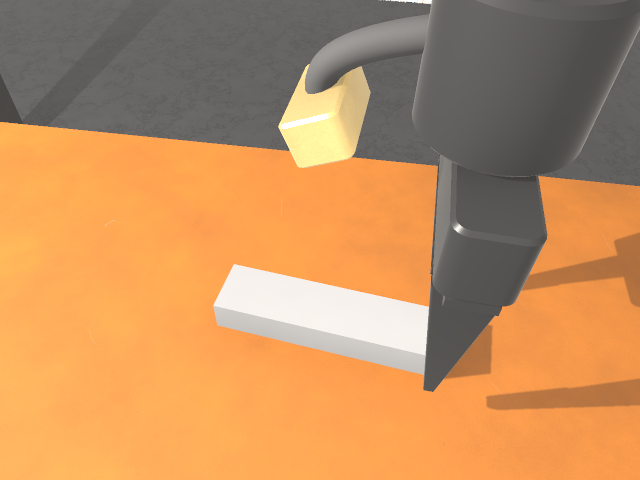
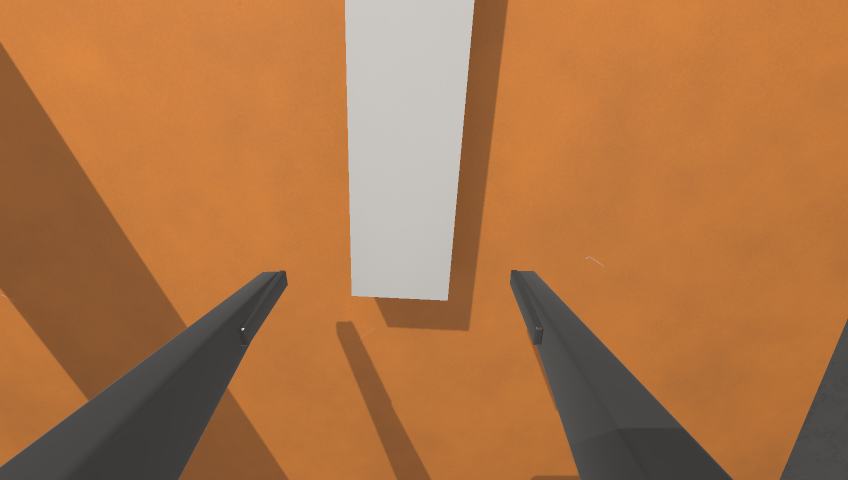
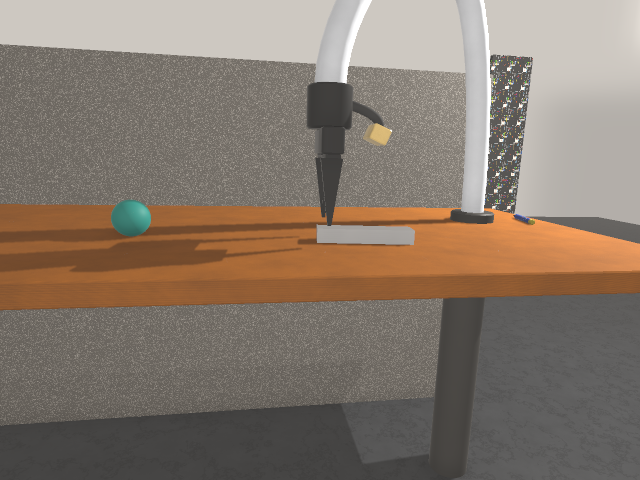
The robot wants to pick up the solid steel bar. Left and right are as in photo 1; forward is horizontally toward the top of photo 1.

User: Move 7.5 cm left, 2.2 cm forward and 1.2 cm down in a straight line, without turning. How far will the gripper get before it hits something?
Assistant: All the way
